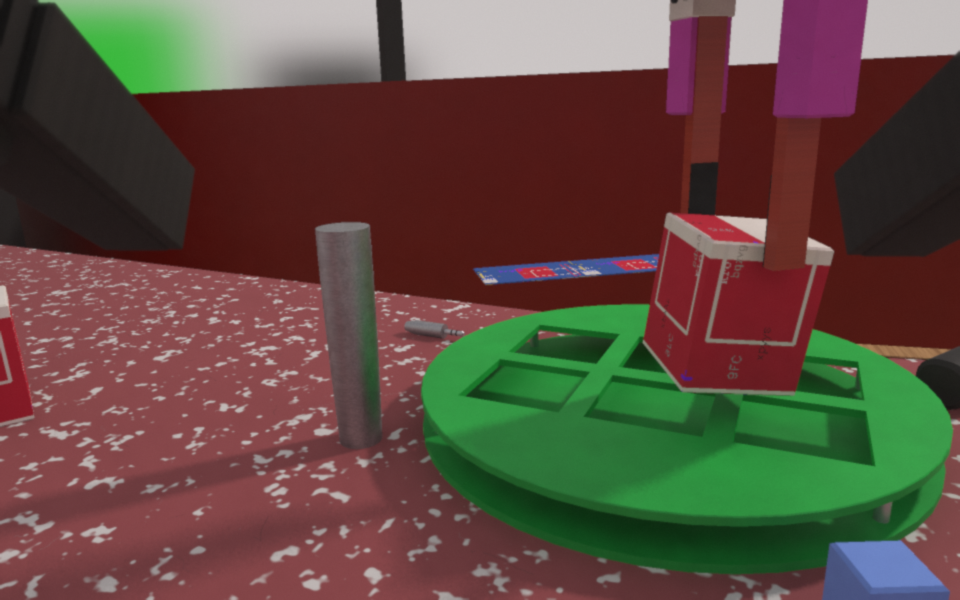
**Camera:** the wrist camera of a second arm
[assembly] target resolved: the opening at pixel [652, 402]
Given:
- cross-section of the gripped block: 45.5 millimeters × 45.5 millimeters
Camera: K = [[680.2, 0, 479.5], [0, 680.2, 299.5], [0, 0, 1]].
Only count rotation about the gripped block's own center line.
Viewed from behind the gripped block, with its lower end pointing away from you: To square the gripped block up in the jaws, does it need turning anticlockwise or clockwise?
Anticlockwise
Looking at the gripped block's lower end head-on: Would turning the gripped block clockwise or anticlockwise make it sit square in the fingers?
Clockwise
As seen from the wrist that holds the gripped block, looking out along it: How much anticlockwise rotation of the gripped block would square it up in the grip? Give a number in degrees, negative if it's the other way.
10
